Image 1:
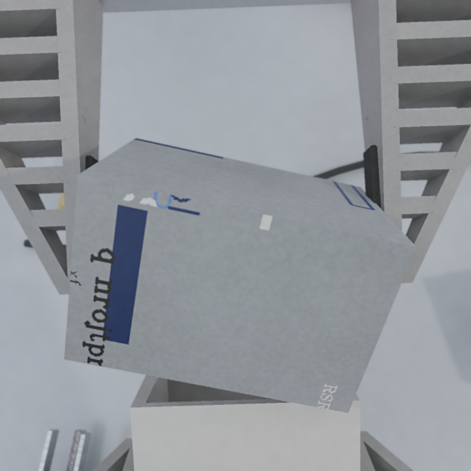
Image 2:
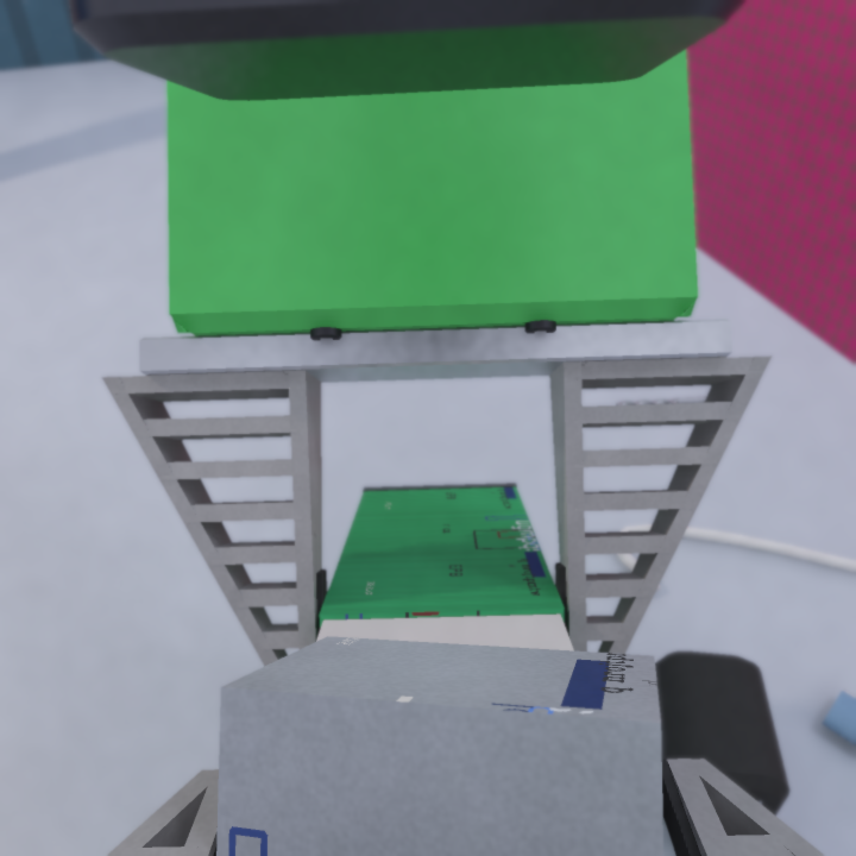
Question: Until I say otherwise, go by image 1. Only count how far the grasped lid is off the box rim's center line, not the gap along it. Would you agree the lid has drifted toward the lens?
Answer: Yes
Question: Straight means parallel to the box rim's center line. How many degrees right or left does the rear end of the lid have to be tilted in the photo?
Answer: 13.6° left.
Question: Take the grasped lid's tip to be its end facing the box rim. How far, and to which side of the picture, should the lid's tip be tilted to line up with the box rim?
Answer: 13.6° to the right
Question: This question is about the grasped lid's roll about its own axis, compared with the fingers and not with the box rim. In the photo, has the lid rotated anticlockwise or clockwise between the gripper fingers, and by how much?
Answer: It has rotated 1.9° clockwise between the fingers.
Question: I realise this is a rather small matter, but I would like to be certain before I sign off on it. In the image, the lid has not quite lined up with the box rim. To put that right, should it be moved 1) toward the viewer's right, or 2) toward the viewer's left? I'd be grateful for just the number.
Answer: 1
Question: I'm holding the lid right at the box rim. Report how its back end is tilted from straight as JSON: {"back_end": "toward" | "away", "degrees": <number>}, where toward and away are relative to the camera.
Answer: {"back_end": "toward", "degrees": 16.0}
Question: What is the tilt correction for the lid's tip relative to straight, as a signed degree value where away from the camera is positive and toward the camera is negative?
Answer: -16.0°
